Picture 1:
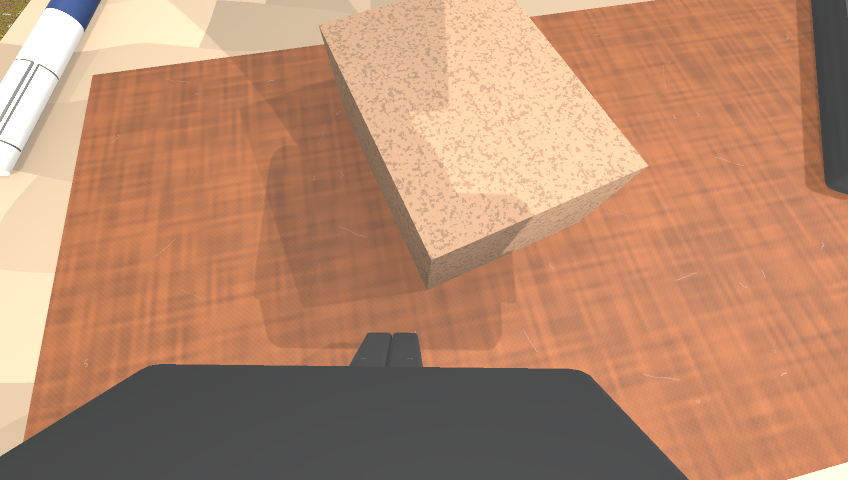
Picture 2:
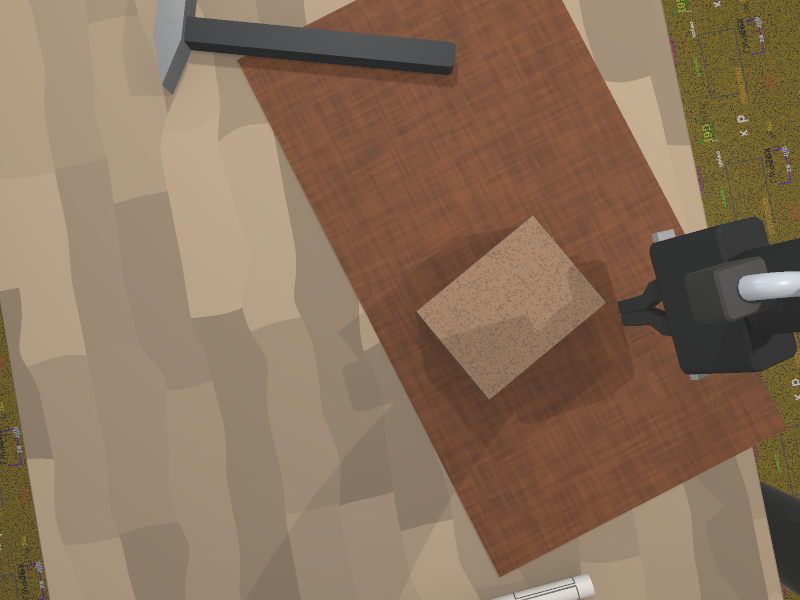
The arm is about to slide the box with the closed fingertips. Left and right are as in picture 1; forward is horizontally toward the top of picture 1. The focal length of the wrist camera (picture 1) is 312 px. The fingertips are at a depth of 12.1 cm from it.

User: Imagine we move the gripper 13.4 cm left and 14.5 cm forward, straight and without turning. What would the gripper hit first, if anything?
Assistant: Nothing
